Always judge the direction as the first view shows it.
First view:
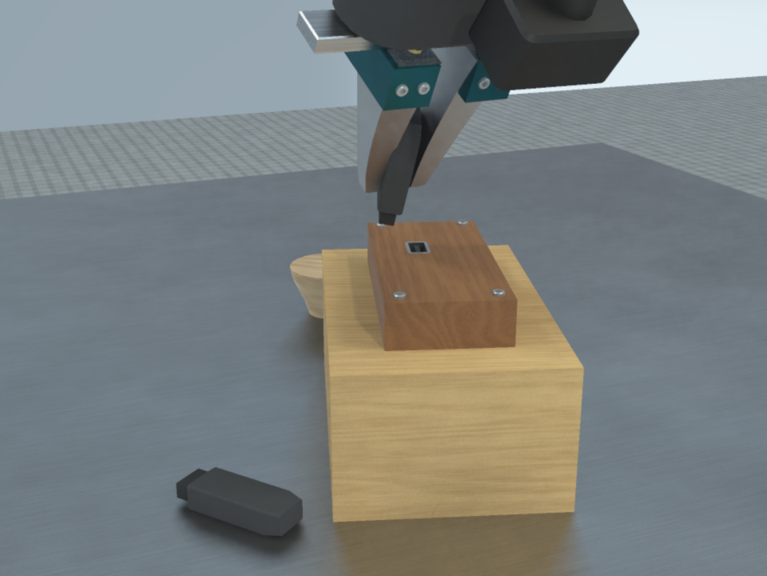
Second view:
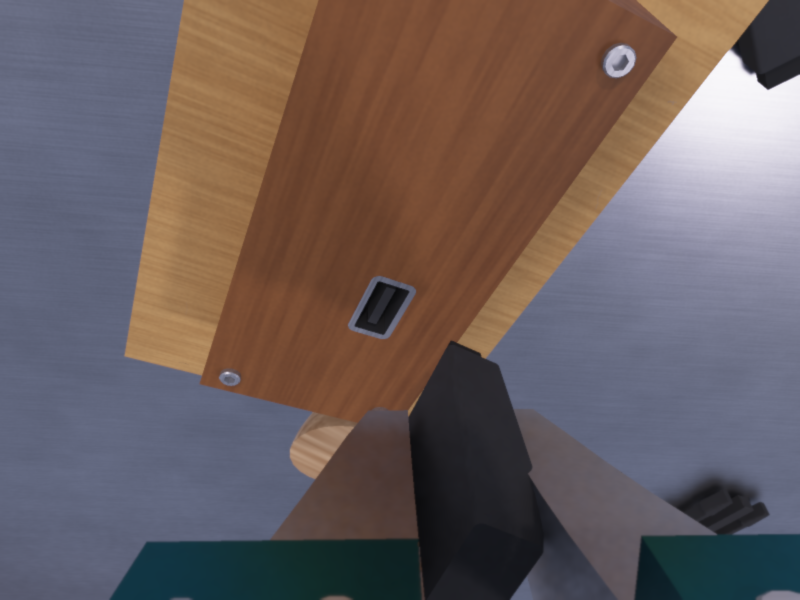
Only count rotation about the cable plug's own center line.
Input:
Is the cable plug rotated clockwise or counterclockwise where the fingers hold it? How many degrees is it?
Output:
Clockwise, 25°
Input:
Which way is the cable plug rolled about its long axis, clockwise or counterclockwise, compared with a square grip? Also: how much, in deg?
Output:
Clockwise, 25°
